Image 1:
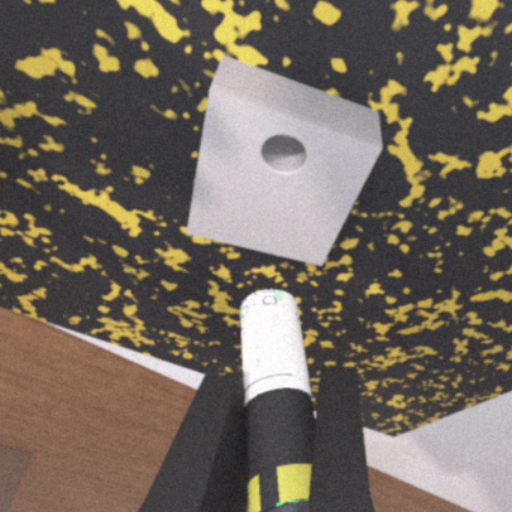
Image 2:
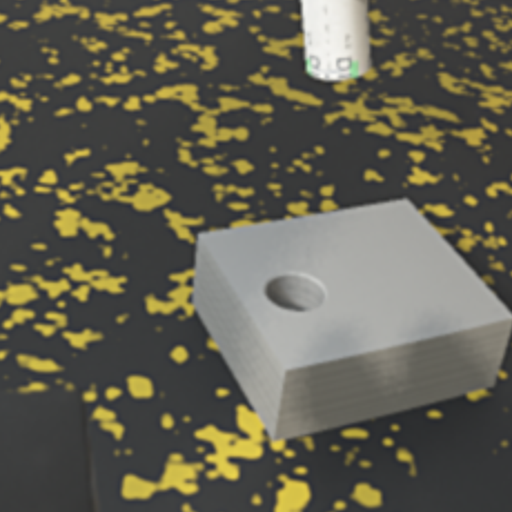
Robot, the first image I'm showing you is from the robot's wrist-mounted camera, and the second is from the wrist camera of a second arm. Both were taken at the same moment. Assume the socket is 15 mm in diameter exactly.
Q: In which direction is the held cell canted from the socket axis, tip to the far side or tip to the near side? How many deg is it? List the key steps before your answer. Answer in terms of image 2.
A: Tip at (338, 68)
10 mm back along its center line: (336, 26)
If it were straight, that would be at (344, 28)
The difference has a component of 1.2 px to the far side
At about 1.8 px/mm, that's 1.2 / 1.8 = 0.7 mm
Its back end leans asin(0.7 / 10) = 4° that way, so its tip points to the near side
Answer: 4 degrees to the near side
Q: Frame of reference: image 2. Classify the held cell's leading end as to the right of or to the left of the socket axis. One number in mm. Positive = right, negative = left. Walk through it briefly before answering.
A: Tip at (338, 68), socket at (295, 291)
Gap along the axis ≈ 60.2 mm
Pushed straight in, it lands at (307, 283)
Its miss has a component of 10.6 px right
Scale that way ≈ 3.97 px/mm
Offset = 10.6 / 3.97 = 2.7 mm
Answer: 2.7
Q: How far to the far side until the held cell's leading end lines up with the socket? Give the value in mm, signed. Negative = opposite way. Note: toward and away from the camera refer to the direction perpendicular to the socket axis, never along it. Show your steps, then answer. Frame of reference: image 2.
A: Image 2: tip at (338, 68), socket at (295, 291)
Image 1: tip at (269, 307), socket at (284, 155)
Let g be the gap along the axis, d the offset away from image 2's camera, and s the offset to the right in image 2
s ≈ 2.7 mm
In image 2 it looks 50.5 mm out along the axis: 0.8 g + 0.6 d = 50.5
In image 1 it looks 1.4 mm across the axis (right is positive): 0.78 d - 0.63 s = 1.4
Solving: g = 60.1 mm, d = 4.0 mm
Answer: -4.0
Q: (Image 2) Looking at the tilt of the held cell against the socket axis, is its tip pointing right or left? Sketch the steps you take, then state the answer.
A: Tip at (338, 68)
10 mm back along its center line: (336, 26)
If it were straight, that would be at (344, 28)
The difference has a component of 8.2 px left
At about 4.5 px/mm, that's 8.2 / 4.5 = 1.8 mm
Its back end leans asin(1.8 / 10) = 10° that way, so its tip points right
Answer: right
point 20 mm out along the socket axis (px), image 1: (278, 193)
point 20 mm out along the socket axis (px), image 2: (305, 225)
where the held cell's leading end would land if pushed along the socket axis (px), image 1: (286, 166)
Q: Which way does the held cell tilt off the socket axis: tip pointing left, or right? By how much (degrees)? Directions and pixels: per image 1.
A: 9 degrees left
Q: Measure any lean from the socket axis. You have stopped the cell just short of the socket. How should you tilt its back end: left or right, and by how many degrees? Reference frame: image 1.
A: Left, 9°
